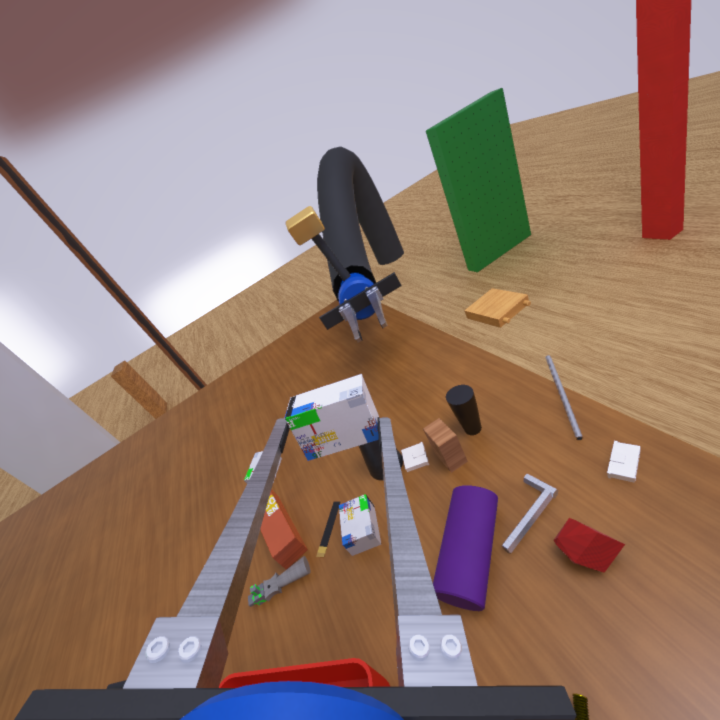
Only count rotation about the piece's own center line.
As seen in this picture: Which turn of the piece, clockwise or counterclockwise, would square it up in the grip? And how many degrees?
clockwise, 20°

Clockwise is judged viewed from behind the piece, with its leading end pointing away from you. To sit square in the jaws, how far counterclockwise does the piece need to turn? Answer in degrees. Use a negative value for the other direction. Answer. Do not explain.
-20

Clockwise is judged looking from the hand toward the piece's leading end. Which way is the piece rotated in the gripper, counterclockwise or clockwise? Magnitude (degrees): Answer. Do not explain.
counterclockwise, 20°

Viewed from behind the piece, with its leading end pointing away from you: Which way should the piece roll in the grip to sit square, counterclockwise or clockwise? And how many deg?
clockwise, 20°
